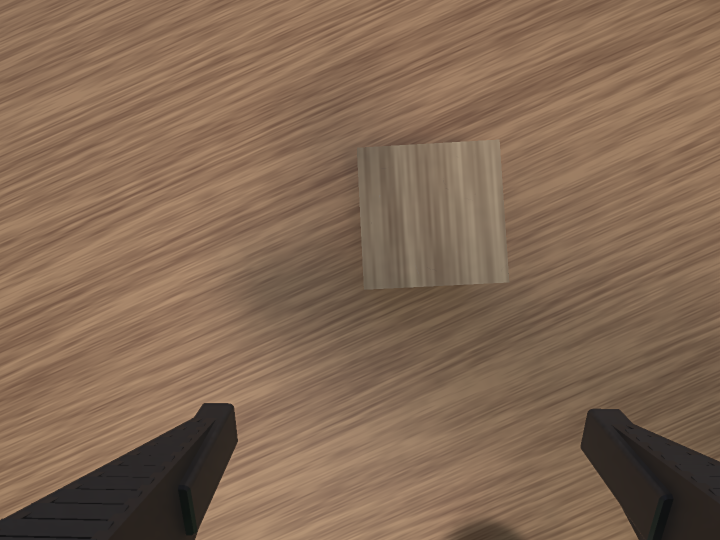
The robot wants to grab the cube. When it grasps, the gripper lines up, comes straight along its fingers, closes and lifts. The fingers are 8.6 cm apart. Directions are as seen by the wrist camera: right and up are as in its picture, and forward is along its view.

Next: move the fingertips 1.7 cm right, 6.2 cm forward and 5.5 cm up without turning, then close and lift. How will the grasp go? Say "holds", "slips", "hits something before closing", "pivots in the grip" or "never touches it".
holds

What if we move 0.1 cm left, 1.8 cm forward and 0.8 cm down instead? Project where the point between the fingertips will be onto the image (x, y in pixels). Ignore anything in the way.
[398, 426]

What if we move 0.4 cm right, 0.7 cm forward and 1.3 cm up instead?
[420, 366]
